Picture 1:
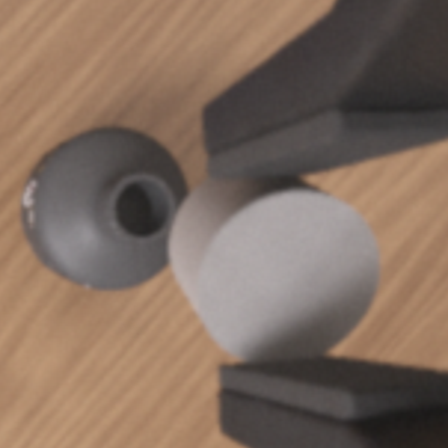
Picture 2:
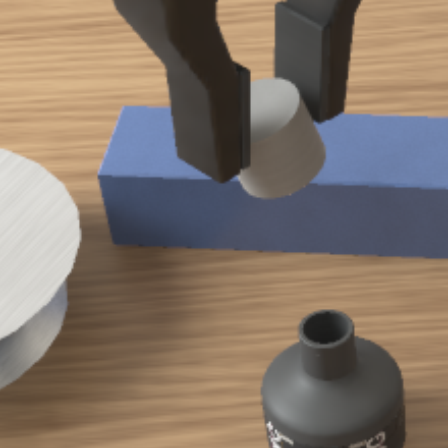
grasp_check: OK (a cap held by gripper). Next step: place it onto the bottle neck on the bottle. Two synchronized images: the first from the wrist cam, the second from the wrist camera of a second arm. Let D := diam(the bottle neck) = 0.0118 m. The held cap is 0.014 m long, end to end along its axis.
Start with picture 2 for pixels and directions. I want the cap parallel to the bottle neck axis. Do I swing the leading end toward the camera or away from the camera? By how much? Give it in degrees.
Toward, 3°

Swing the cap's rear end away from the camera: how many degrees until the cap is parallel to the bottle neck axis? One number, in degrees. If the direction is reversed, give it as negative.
3

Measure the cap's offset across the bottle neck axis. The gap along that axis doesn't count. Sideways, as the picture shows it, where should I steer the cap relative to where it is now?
Further right

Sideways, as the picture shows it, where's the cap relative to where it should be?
Too far left

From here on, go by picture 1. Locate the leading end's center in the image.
[246, 241]

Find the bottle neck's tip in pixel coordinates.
[142, 208]

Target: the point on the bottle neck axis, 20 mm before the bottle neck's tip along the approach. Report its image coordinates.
[186, 206]

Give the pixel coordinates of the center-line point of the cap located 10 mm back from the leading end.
[274, 269]

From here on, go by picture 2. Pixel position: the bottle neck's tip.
[325, 327]

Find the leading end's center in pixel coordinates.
[283, 165]

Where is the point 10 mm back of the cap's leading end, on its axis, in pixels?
[263, 127]

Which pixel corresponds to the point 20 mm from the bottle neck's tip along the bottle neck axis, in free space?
[318, 256]

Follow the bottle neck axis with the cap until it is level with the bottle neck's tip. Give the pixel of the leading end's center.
[304, 333]

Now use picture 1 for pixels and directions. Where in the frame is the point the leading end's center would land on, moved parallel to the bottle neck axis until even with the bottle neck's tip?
[129, 233]

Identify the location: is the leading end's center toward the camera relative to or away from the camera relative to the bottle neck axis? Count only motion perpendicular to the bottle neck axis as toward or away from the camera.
Toward

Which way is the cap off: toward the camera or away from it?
Toward the camera, 2.2 mm.
